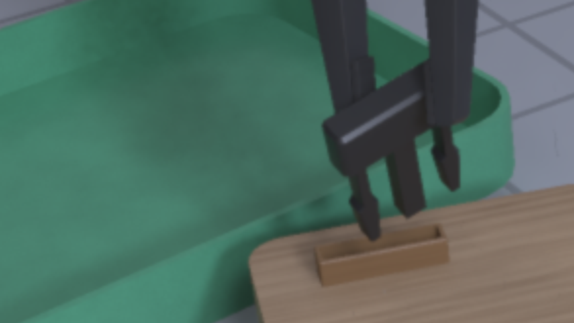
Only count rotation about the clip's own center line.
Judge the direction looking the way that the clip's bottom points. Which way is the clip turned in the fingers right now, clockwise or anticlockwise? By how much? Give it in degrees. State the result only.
clockwise, 36°
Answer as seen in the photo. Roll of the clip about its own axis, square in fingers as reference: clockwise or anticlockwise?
clockwise
